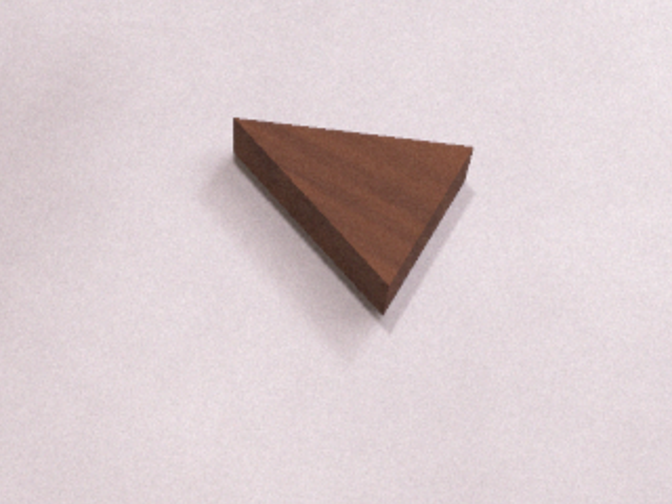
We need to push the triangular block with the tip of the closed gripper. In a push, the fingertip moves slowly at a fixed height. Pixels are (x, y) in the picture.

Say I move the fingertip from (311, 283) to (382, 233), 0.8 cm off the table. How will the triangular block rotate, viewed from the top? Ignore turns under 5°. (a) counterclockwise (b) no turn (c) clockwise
a
